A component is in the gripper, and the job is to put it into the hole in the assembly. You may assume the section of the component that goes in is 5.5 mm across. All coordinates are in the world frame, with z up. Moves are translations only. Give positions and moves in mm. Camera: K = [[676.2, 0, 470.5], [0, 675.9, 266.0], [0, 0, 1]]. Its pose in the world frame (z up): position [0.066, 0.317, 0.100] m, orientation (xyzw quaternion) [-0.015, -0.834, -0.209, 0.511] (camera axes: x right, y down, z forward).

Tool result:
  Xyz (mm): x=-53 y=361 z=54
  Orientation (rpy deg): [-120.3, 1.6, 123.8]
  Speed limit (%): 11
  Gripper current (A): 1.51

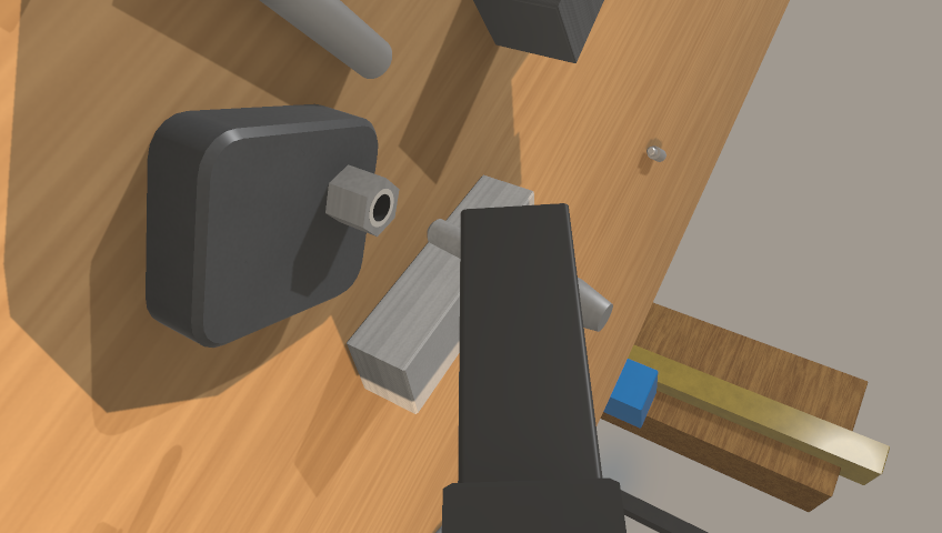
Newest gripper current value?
1.51 A

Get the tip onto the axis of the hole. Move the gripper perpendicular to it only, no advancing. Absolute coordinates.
x=-52 y=360 z=54
